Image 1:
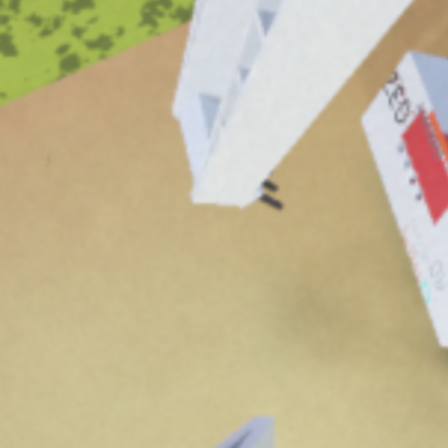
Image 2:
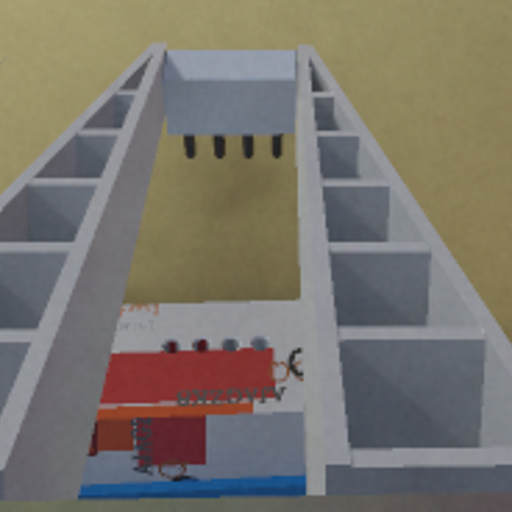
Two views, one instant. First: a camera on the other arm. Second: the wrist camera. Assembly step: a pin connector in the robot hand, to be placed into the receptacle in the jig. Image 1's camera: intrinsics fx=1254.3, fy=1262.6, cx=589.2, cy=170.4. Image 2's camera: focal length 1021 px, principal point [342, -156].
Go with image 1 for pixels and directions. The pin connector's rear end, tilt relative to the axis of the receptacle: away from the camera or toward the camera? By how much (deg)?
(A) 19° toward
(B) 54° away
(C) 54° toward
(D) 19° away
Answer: A

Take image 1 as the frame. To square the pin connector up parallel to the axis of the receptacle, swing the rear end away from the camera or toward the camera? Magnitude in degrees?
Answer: 19° away

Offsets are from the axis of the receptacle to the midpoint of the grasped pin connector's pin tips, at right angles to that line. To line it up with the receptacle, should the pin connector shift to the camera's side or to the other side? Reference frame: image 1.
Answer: the camera's side

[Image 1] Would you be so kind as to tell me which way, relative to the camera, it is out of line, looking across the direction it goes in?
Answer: Away from the camera

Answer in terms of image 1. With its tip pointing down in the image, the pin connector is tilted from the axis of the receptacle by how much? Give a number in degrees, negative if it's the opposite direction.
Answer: 16

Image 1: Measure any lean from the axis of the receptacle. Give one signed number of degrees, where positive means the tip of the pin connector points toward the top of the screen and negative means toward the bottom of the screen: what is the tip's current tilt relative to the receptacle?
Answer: -16
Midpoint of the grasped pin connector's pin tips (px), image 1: [272, 180]
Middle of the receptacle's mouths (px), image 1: [409, 170]
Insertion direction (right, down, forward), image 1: [0.74, 0.12, 0.66]
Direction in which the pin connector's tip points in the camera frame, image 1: [0.43, 0.36, 0.83]
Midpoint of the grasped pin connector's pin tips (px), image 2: [234, 153]
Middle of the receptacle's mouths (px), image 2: [216, 344]
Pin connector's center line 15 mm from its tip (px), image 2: [231, 104]
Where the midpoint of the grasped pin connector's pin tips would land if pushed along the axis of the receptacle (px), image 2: [232, 293]
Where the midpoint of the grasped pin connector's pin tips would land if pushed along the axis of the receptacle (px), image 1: [381, 194]

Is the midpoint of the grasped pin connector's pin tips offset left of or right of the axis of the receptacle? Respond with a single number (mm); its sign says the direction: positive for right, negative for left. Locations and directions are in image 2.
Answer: 3

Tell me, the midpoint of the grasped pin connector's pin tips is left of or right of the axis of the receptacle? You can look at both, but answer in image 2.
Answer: Right

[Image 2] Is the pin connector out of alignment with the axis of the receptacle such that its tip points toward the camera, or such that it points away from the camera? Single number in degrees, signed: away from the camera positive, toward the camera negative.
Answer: 25
